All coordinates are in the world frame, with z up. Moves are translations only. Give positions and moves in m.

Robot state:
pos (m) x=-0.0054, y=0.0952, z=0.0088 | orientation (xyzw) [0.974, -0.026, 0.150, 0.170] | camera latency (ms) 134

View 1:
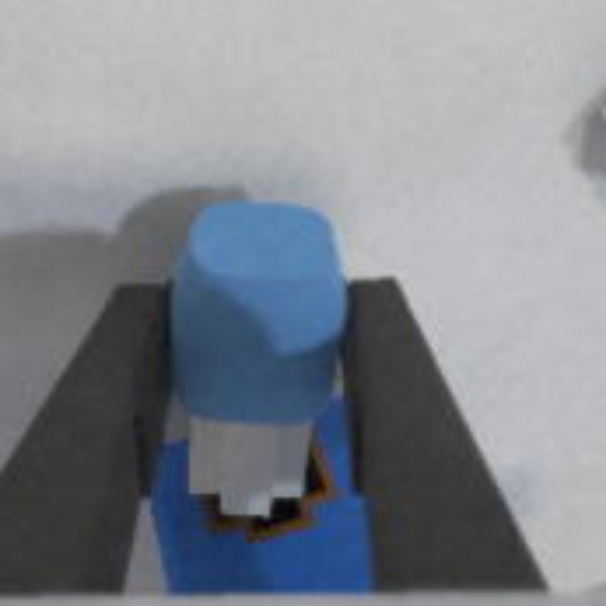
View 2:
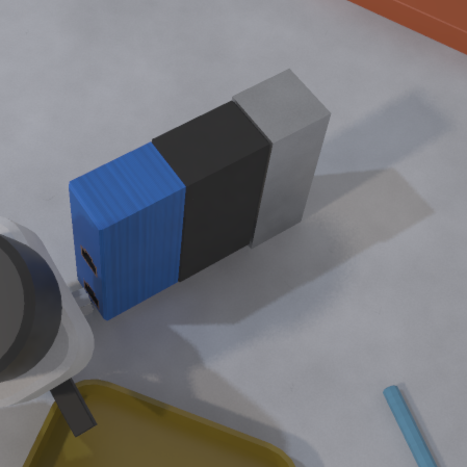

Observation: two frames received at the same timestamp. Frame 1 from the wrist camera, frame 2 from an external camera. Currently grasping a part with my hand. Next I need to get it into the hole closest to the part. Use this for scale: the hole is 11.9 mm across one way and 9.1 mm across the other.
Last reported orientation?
[0.974, -0.026, 0.150, 0.170]

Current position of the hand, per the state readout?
x=-0.0054, y=0.0952, z=0.0088

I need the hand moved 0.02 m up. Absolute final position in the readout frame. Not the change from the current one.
x=-0.0054, y=0.0952, z=0.0288
